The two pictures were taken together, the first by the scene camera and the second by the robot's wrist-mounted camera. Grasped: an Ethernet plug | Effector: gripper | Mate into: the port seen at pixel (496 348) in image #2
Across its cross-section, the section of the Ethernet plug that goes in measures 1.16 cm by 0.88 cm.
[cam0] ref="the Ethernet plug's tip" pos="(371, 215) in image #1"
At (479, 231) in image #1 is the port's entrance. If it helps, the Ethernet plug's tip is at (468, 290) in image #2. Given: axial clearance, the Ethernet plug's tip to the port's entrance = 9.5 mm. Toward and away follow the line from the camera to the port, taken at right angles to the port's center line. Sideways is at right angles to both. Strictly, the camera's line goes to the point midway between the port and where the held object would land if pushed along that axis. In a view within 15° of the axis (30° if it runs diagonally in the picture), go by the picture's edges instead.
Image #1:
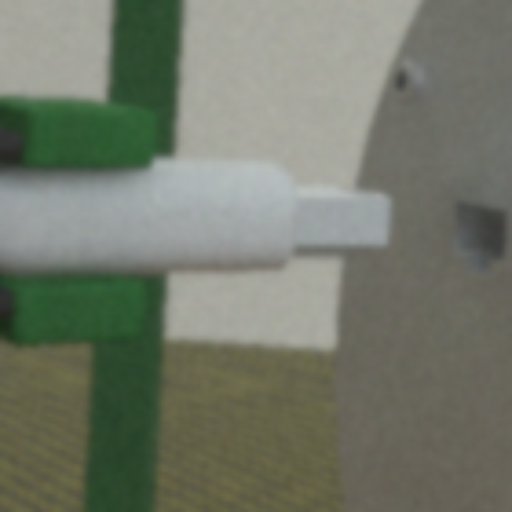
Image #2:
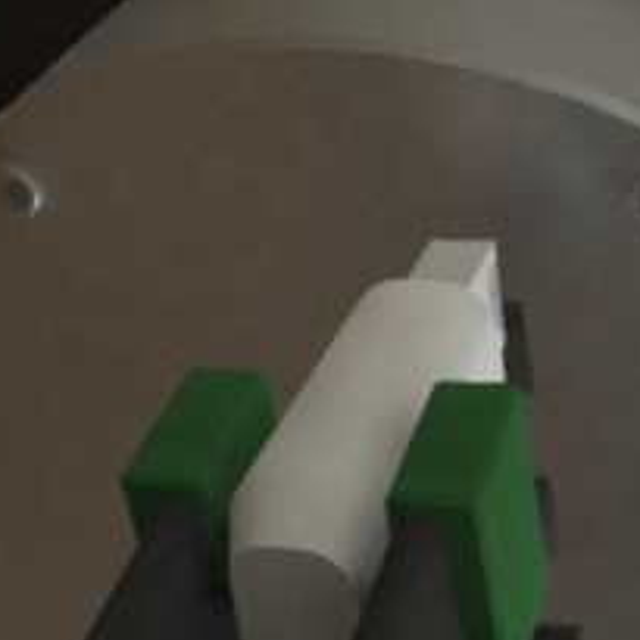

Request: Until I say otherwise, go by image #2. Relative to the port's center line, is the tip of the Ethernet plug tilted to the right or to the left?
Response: Right

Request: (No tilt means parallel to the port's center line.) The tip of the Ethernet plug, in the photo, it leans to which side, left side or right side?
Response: right

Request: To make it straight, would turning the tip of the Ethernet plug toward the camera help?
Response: Yes

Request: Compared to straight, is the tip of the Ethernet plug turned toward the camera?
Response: No

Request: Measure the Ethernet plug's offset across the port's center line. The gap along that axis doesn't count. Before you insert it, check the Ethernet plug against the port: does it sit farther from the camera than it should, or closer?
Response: Closer
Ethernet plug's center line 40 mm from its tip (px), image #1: (86, 216)
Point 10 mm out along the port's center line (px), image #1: (419, 232)
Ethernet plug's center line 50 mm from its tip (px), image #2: (321, 569)
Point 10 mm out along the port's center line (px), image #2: (477, 399)
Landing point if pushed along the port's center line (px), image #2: (488, 245)
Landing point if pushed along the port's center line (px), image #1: (427, 214)
